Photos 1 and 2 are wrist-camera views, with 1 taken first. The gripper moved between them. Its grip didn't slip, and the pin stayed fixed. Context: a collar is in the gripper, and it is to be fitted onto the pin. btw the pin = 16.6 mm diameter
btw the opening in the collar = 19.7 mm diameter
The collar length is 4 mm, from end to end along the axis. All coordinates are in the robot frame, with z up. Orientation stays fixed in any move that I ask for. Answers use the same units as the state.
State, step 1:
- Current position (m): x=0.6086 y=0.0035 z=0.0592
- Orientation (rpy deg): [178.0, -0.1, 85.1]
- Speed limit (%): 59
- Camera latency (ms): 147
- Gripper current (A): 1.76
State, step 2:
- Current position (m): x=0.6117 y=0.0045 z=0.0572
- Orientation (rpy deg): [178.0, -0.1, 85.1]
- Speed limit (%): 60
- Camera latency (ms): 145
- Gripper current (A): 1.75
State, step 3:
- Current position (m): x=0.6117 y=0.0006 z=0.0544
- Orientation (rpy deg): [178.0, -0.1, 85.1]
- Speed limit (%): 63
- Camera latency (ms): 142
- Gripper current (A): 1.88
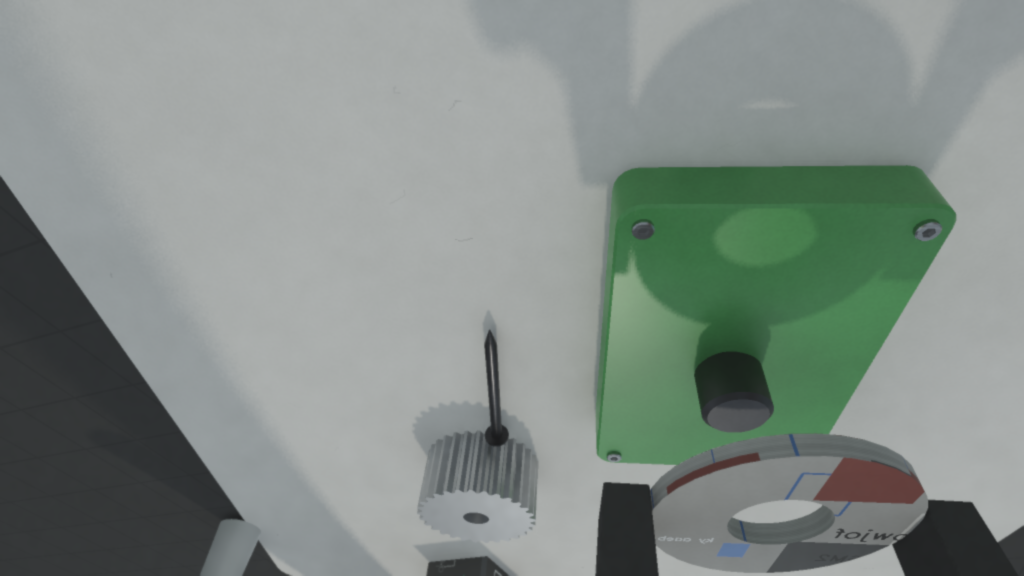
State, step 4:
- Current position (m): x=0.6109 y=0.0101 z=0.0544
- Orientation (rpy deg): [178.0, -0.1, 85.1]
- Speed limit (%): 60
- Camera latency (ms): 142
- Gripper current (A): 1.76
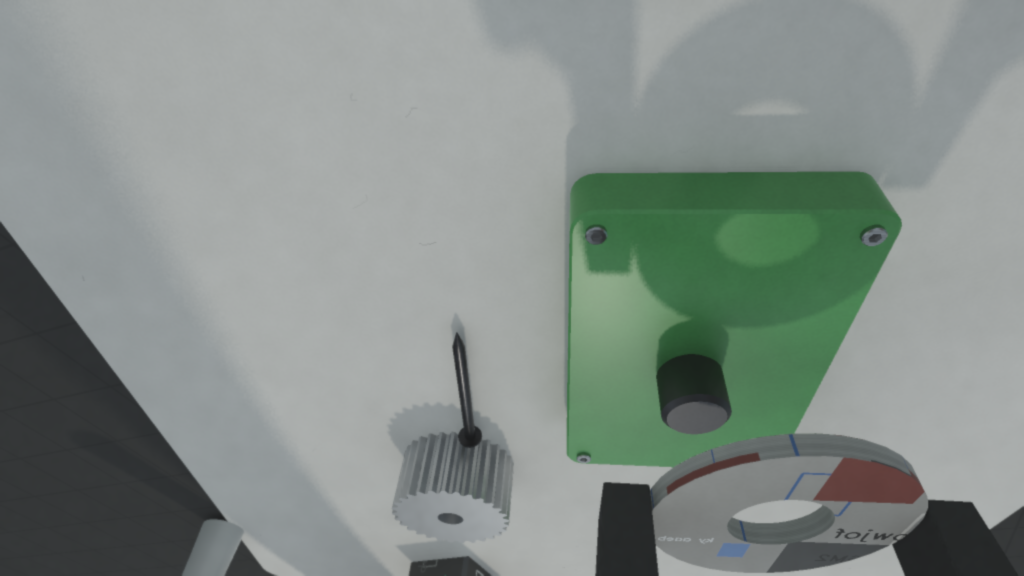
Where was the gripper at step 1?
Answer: x=0.6086 y=0.0035 z=0.0592
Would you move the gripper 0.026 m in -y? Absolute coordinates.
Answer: x=0.6109 y=-0.0159 z=0.0544
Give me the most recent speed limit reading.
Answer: 60%
